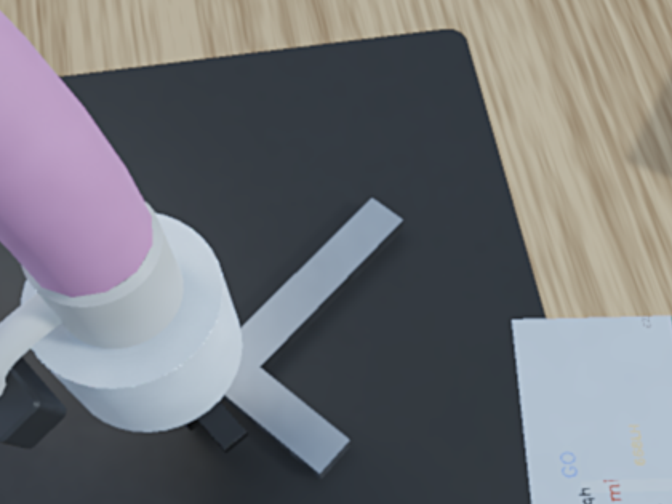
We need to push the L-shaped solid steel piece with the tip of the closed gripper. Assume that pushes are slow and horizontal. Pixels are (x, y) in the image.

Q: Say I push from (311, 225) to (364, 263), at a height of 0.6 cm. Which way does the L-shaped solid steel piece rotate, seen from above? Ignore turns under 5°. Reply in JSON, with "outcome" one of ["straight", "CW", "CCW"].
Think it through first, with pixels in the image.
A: In the image, it goes mostly right.
The center of mass is at (300, 333).
The push's line passes above the center of mass.
Pushing right, above the center of mass, turns it clockwise.
Answer: {"outcome": "CW"}
